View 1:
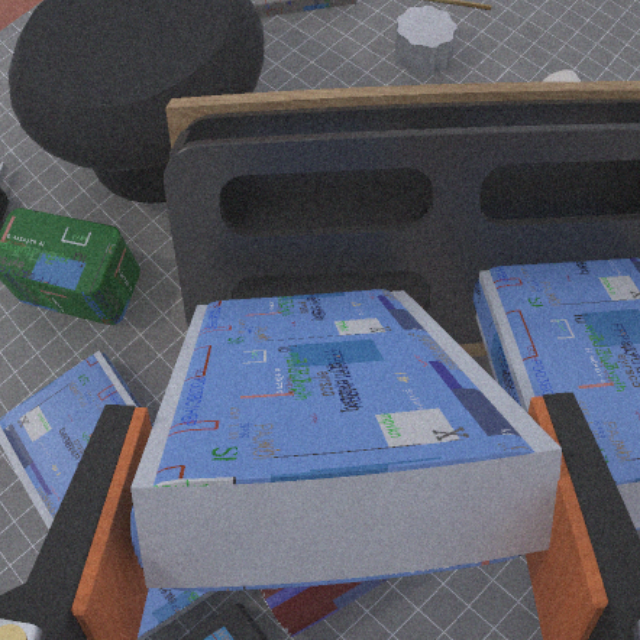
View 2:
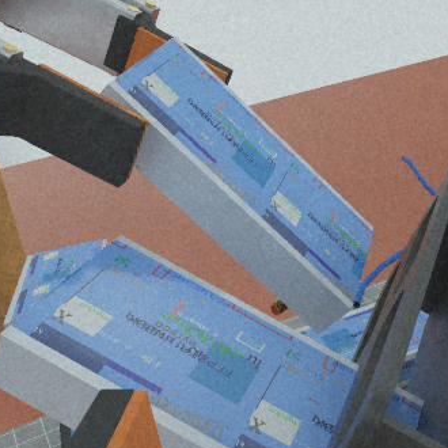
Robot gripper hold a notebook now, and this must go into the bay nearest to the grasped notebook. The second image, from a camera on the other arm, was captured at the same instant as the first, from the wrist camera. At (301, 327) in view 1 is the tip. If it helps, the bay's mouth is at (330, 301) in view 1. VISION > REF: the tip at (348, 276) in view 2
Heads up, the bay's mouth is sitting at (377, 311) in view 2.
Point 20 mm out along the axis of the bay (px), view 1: (331, 340)
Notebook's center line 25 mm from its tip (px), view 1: (307, 352)
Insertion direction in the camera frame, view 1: [0.09, -0.45, 0.89]
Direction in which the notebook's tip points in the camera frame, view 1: [0.01, -0.09, 1.00]
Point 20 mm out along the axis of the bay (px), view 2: (331, 285)
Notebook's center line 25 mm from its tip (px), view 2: (302, 232)
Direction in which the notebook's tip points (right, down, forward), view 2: [0.70, 0.69, 0.20]
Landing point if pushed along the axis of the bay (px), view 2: (384, 295)
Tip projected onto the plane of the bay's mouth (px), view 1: (302, 296)
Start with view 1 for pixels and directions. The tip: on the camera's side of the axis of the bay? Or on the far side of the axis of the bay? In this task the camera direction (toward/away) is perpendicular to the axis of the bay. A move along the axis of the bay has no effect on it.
Camera's side
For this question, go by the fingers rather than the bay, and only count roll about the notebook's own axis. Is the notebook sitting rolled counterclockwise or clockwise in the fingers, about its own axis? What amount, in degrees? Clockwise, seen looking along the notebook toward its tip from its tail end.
1° counterclockwise
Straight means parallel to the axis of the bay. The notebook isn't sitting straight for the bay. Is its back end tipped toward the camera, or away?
Toward
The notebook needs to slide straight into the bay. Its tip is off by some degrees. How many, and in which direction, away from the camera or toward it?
21 degrees, away from the camera.
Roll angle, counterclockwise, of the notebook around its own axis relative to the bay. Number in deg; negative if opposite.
0
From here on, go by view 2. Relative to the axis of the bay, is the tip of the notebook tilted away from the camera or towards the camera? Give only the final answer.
Away
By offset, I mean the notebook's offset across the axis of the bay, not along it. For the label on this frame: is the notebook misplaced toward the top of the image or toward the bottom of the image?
Top
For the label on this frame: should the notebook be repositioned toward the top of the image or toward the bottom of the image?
Bottom
